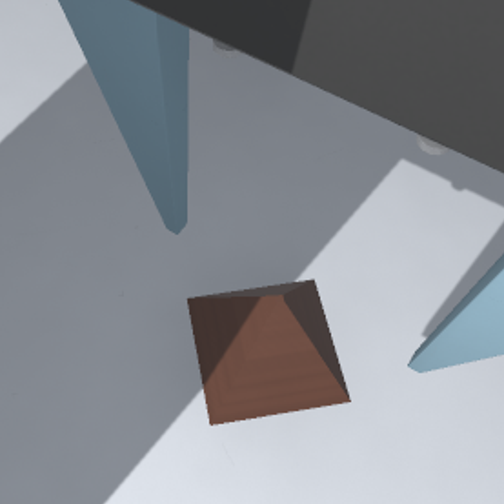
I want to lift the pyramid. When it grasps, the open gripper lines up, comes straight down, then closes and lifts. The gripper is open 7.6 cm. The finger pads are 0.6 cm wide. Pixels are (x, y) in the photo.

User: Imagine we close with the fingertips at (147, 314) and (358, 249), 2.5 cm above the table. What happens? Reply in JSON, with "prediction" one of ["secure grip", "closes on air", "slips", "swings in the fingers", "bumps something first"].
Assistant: {"prediction": "closes on air"}
